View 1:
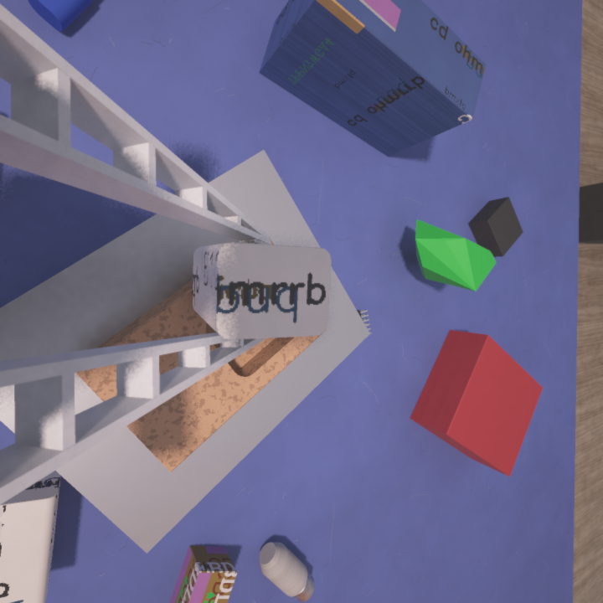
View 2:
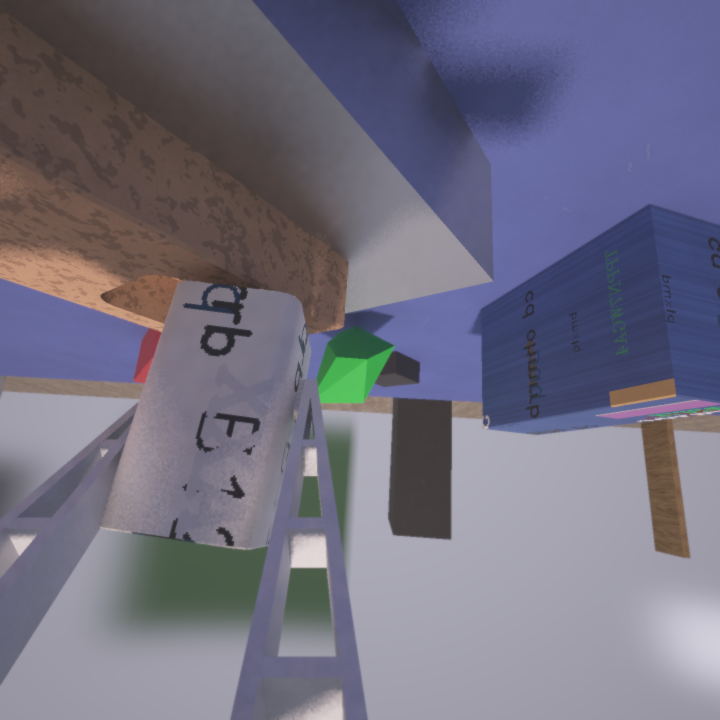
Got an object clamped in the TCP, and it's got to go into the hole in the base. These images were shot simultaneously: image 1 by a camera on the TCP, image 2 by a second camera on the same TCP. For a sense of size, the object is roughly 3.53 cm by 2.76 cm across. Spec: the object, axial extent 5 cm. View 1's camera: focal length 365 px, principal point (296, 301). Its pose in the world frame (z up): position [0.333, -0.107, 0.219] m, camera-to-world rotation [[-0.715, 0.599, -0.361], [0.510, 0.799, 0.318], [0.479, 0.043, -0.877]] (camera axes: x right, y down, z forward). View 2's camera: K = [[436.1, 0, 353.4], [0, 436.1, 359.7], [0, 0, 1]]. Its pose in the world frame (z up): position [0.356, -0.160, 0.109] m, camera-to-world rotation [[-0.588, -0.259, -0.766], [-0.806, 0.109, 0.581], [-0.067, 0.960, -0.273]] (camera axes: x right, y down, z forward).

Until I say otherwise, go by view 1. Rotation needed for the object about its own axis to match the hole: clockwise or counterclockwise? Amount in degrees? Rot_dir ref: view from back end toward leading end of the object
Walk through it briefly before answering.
Across its leading end, its midline runs from (235, 314) to (237, 248)
Matched to the hole, that would run from (254, 307) to (217, 253)
So it's rolled about 36° clockwise
Final answer: Counterclockwise, 36 degrees
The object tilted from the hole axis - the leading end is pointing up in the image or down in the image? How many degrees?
Up, 5 degrees
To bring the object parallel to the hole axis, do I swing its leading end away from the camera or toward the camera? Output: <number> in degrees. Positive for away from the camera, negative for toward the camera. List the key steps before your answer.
If it were straight, the object would be seen about 19° from end-on
It's seen about 14° from end-on
Its back end leans 19 - 14 = 5° toward the camera, so its leading end points away from the camera
Final answer: -5
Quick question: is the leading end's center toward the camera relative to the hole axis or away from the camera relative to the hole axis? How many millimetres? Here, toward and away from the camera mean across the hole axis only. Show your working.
View 1: leading end at (236, 281), hole at (257, 326)
View 2: leading end at (252, 322), hole at (193, 313)
Let g be the gap along the axis, d the offset away from view 1's camera, and s the offset downward in view 1
s ≈ -18.0 mm
In view 1 it looks -13.4 mm out along the axis: 0.4 g + 0.91 d + 0.13 s = -13.4
In view 2 it looks -0.5 mm out along the axis: 0.94 g + 0.32 d + 0.08 s = -0.5
Solving: g = 6.0 mm, d = -14.8 mm
Final answer: Toward, 14.8 mm
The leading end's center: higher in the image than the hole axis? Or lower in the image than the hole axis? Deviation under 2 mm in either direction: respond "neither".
Higher
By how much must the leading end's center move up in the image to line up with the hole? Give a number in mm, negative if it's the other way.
-18.0
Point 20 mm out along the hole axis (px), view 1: (276, 331)
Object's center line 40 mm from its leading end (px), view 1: (266, 289)
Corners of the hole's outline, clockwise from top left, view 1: (199, 325), (271, 270), (306, 326), (243, 382)
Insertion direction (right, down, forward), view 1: [-0.48, -0.04, 0.88]
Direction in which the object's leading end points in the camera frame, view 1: [-0.39, -0.11, 0.91]
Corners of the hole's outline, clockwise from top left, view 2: (91, 298), (158, 269), (286, 327), (217, 342)
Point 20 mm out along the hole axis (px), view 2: (181, 383)
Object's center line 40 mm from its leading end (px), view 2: (211, 488)
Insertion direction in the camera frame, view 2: [0.07, -0.96, 0.27]
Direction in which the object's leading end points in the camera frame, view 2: [0.14, -0.92, 0.36]
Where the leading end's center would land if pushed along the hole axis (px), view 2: (255, 300)
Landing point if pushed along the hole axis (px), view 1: (231, 281)
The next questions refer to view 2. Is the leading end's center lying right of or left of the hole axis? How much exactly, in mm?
Right, 14.9 mm
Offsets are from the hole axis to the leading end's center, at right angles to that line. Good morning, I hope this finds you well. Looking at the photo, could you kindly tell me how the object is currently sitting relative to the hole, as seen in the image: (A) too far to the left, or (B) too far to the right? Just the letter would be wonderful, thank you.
B
